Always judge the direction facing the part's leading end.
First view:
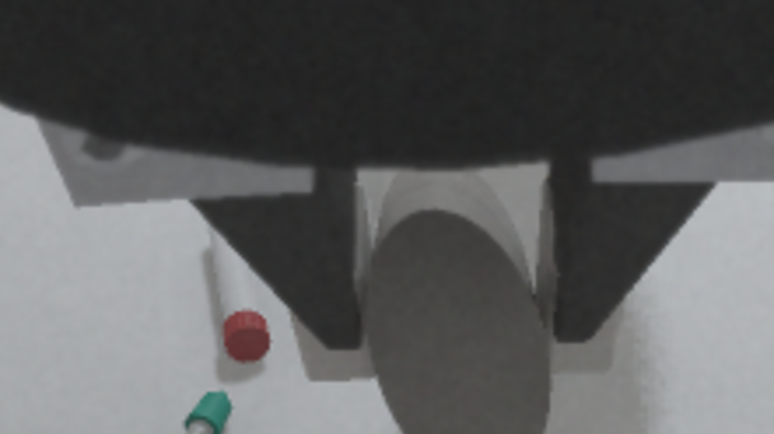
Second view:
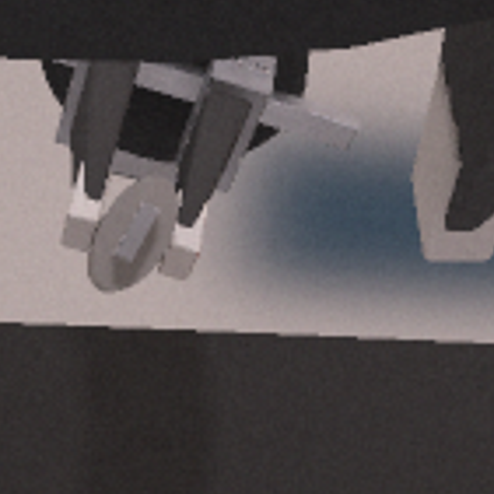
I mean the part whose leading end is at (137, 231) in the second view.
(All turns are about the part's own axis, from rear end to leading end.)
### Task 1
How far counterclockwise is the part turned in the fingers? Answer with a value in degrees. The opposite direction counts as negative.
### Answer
-12
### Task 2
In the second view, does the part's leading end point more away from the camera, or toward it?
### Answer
toward
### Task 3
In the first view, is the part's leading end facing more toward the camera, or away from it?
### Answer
away
